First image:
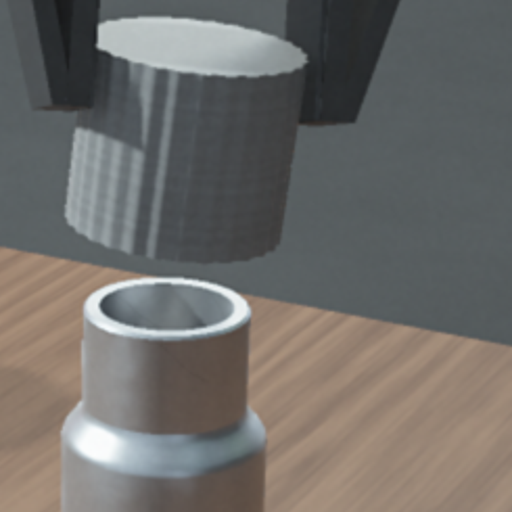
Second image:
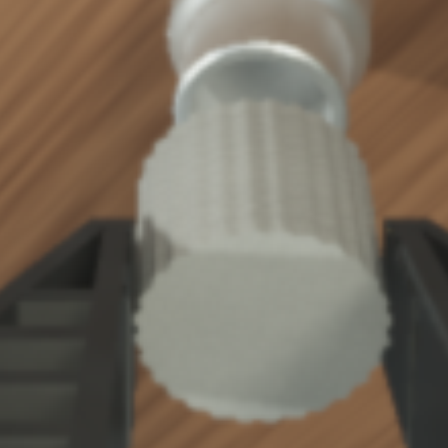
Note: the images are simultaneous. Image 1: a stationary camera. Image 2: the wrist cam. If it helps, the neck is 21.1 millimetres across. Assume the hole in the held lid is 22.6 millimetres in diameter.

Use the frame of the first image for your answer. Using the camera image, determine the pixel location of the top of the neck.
(166, 306)

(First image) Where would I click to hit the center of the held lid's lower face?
(172, 225)

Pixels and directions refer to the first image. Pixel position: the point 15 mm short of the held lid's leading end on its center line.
(188, 109)

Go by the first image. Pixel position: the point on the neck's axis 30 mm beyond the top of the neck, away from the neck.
(171, 76)

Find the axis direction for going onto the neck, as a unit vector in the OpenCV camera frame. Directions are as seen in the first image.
[0.02, 0.94, 0.35]

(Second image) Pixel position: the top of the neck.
(260, 119)

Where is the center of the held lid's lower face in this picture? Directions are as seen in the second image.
(253, 194)

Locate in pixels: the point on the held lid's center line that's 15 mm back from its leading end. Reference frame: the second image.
(259, 279)

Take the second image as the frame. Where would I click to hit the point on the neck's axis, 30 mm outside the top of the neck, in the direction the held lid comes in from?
(243, 279)

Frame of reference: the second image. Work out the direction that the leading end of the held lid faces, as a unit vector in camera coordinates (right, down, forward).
[0.00, -0.56, 0.83]

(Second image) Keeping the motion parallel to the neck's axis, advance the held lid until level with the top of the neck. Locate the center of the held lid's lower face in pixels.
(260, 136)

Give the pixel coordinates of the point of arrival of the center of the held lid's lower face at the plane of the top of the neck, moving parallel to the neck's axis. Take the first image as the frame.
(170, 313)

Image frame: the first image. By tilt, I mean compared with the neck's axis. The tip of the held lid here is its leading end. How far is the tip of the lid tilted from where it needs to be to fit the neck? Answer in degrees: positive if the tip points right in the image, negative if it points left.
-6°

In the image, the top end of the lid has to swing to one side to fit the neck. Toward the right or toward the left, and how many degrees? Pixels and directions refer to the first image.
Toward the left, 6°

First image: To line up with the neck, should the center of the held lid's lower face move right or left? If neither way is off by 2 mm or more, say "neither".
neither

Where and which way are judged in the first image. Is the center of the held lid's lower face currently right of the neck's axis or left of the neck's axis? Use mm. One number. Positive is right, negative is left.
0.5

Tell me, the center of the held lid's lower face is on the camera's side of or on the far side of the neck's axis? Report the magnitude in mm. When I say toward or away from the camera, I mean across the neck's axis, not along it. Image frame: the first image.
camera's side, 2.5 mm

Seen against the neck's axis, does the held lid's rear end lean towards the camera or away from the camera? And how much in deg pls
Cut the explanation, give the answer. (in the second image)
0°
